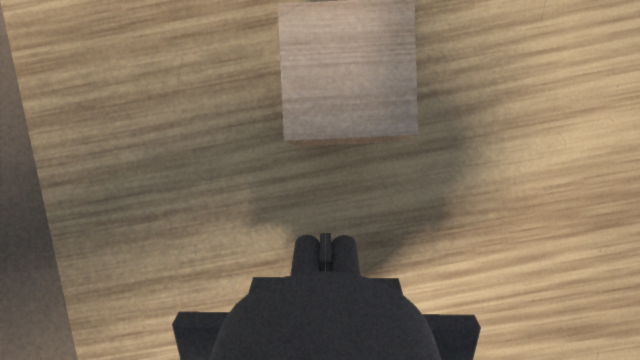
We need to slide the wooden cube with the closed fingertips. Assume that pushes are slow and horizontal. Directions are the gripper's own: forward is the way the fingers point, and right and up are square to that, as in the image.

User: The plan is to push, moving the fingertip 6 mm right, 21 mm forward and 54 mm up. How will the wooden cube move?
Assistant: It slides along with almost no turn.

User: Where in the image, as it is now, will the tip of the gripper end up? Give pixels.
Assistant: [340, 114]
